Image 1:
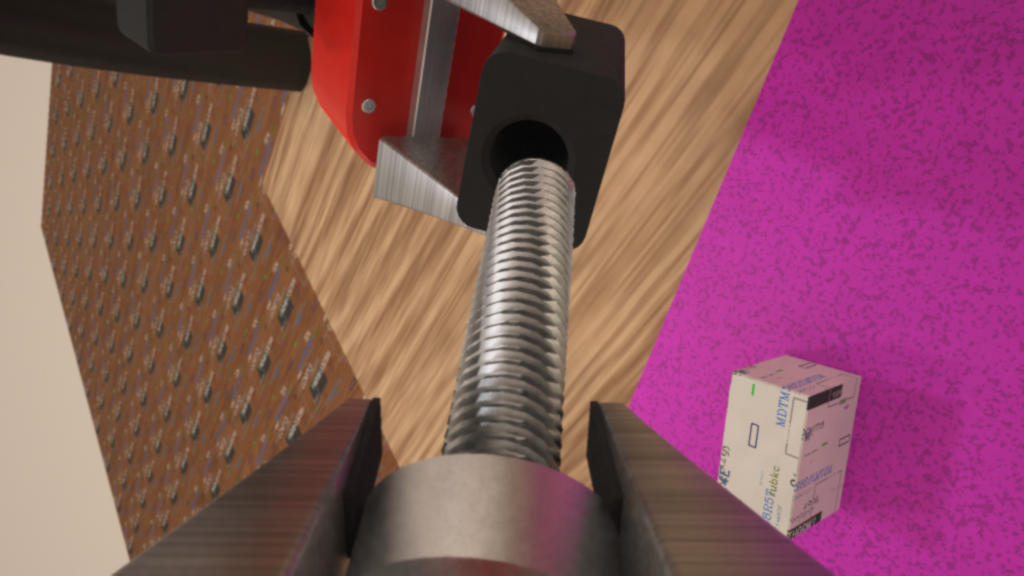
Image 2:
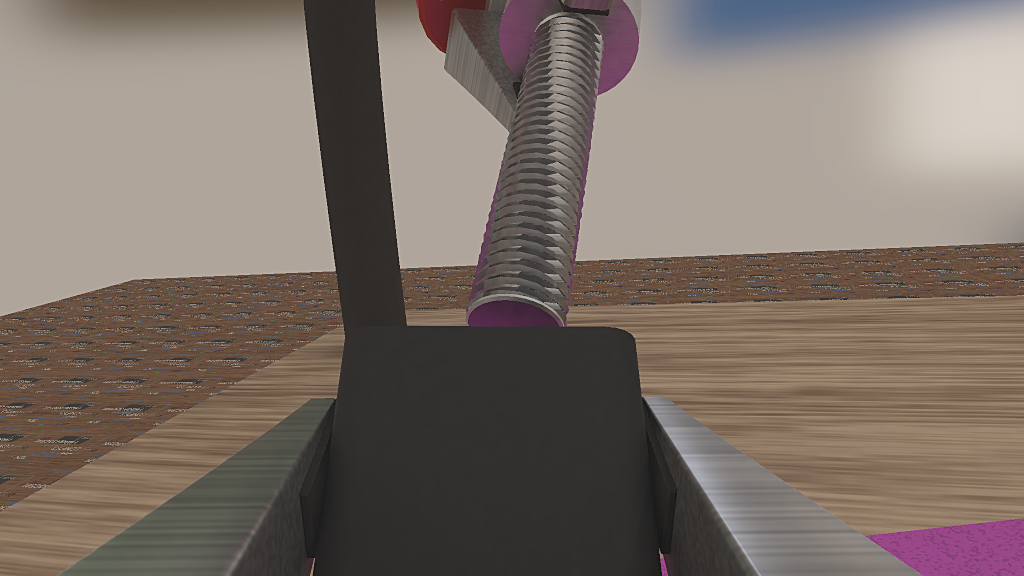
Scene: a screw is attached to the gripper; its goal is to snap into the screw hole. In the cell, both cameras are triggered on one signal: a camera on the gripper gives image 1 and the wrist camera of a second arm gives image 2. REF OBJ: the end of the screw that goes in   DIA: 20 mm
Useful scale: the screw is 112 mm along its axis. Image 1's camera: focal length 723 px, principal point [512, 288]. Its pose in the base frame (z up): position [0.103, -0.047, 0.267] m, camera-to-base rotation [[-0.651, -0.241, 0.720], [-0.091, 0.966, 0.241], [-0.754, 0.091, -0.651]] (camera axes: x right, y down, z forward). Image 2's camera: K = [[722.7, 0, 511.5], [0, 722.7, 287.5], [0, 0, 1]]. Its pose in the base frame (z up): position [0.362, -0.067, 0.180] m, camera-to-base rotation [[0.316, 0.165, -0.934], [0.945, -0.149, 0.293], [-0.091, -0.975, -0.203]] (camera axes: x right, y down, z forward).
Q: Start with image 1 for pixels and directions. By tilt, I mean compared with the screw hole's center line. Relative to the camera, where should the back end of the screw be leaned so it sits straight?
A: Toward the camera
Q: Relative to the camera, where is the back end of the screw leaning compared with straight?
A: Away from the camera
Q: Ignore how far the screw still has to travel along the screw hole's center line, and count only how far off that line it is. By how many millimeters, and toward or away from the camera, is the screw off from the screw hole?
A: 2.6 mm away from the camera.
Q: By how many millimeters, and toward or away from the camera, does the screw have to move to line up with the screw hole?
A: 2.6 mm toward the camera.
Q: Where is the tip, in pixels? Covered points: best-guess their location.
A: [535, 191]
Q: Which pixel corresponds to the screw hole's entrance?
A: [527, 161]
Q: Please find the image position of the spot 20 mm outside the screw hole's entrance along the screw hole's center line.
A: [518, 189]
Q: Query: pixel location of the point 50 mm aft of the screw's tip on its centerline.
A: [518, 327]
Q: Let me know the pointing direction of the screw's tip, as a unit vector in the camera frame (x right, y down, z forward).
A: [0.09, -0.64, 0.77]
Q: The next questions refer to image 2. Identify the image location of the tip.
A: [514, 328]
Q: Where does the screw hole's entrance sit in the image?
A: [499, 371]
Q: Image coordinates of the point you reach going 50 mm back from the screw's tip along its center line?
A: [547, 154]
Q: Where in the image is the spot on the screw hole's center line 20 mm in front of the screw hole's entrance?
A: [499, 278]
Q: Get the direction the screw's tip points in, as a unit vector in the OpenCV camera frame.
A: [-0.16, 0.78, -0.60]
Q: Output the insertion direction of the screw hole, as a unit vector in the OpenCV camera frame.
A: [0.01, 0.84, -0.55]
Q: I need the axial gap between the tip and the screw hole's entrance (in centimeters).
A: 1.11 cm
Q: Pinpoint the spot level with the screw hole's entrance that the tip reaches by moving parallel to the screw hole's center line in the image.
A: [514, 381]
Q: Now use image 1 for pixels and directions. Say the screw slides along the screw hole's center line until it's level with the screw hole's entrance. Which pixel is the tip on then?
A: [540, 175]
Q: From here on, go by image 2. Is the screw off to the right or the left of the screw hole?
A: It's off to the right.
